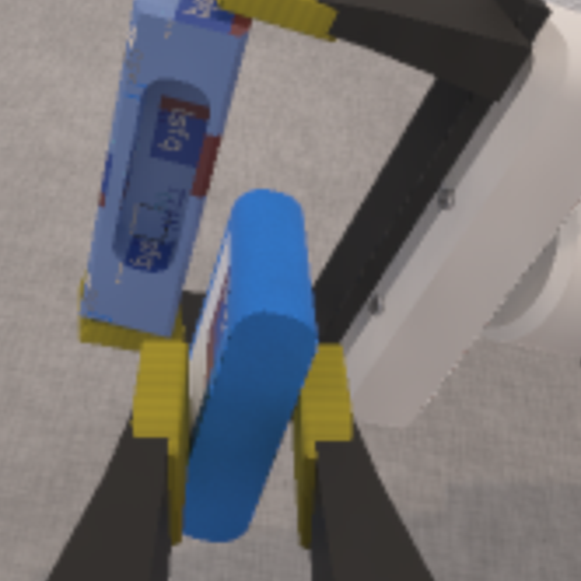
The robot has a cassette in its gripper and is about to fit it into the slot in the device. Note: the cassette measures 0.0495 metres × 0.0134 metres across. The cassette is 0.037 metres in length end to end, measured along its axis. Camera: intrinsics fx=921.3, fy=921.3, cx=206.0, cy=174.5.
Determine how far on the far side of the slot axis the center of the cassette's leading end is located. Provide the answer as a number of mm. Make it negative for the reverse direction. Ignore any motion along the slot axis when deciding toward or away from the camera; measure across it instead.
6.0
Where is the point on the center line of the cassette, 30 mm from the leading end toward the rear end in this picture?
(240, 404)
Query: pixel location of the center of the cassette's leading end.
(240, 298)
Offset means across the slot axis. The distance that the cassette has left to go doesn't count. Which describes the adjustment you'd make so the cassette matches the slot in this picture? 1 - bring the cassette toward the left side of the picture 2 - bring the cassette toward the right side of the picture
1
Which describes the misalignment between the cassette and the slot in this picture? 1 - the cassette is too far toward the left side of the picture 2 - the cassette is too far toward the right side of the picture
2
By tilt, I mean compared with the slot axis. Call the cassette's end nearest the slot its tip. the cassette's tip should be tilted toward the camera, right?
yes
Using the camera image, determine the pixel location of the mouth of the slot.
(158, 182)
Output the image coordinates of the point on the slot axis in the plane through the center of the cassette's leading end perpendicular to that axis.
(137, 250)
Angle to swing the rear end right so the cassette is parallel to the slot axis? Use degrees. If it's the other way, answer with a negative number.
-4
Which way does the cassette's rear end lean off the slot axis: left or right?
Right
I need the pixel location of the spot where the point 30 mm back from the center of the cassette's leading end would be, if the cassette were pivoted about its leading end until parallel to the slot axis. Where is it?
(222, 417)
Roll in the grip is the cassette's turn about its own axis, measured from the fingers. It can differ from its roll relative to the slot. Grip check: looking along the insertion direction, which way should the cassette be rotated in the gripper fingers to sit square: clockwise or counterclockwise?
Counterclockwise
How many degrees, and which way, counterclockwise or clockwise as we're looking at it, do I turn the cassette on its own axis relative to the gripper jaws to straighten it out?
14 degrees counterclockwise
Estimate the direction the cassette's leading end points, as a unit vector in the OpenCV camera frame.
[0.04, -0.47, 0.88]
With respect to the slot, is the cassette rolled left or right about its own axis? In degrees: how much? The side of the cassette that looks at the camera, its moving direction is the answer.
Right, 1 deg
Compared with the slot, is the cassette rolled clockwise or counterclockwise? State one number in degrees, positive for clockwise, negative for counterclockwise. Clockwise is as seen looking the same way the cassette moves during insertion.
1
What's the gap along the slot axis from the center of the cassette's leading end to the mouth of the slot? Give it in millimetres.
23.0 mm
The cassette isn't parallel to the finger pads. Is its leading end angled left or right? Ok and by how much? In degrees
0 deg
